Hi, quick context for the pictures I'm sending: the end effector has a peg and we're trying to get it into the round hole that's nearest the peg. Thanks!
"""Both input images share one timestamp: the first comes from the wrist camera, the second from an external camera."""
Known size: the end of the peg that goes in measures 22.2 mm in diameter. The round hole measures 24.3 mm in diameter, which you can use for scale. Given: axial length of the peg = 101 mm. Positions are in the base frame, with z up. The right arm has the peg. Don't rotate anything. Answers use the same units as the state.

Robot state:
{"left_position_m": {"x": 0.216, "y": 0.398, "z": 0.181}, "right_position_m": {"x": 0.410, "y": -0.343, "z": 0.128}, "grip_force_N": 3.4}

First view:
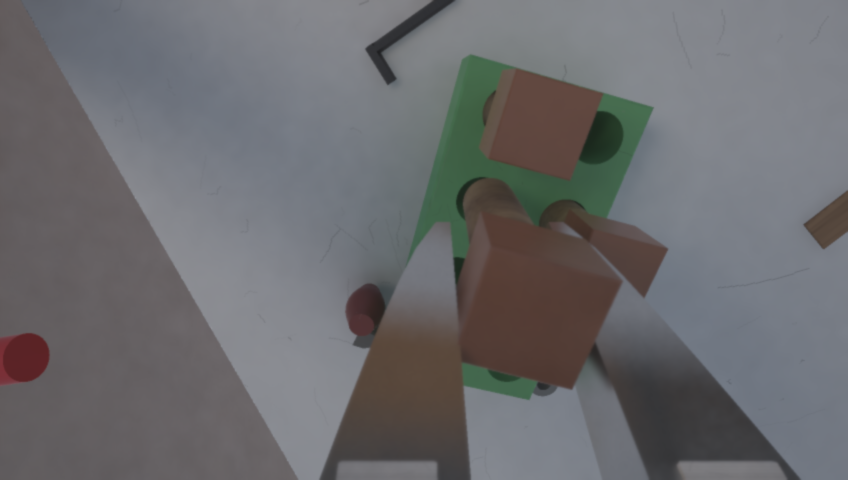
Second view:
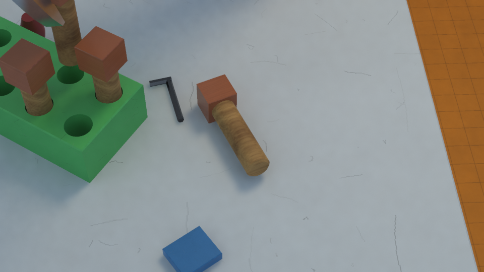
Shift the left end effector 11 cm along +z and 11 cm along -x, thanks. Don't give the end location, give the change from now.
{"x": -0.110, "y": 0.000, "z": 0.110}
